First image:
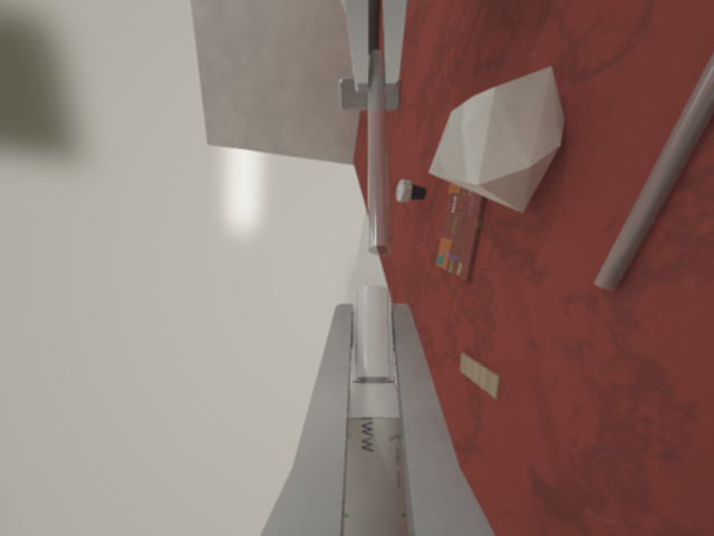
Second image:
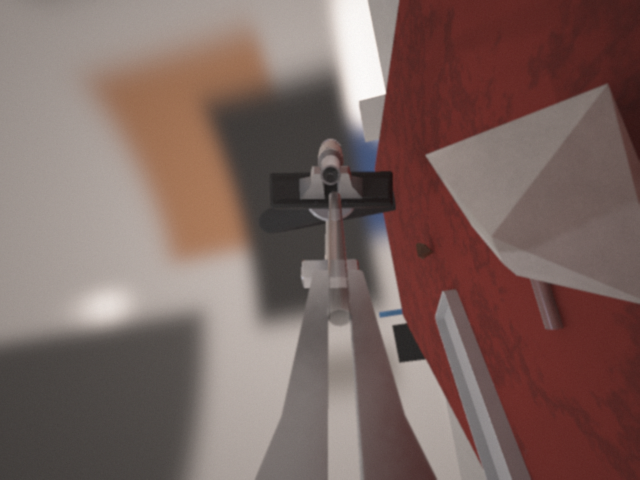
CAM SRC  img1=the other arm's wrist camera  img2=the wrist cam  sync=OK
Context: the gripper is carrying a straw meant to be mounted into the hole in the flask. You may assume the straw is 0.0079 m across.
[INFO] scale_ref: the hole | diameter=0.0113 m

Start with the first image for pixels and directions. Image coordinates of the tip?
[379, 250]

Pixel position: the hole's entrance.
[372, 292]

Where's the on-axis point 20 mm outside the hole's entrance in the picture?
[371, 245]

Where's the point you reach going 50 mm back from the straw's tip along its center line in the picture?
[377, 145]

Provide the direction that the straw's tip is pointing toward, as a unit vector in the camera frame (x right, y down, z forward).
[0.00, 0.91, -0.42]

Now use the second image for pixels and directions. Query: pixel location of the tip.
[334, 196]

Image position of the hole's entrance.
[330, 174]

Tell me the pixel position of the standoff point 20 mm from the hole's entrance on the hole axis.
[330, 183]

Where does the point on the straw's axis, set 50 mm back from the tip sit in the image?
[336, 231]

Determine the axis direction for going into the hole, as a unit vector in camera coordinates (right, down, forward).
[0.01, -0.48, 0.88]

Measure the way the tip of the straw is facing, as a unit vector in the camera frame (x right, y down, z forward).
[0.00, -0.49, 0.87]

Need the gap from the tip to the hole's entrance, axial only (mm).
11.2 mm

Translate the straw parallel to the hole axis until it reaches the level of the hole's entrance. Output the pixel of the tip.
[334, 191]

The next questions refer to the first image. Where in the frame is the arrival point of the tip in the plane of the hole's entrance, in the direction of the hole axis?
[380, 279]

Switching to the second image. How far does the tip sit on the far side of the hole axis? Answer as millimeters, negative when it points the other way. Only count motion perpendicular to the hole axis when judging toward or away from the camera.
12.1

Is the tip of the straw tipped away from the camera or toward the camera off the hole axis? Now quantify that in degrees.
toward, 1 degree

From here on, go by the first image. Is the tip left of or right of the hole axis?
right

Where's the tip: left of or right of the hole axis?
right
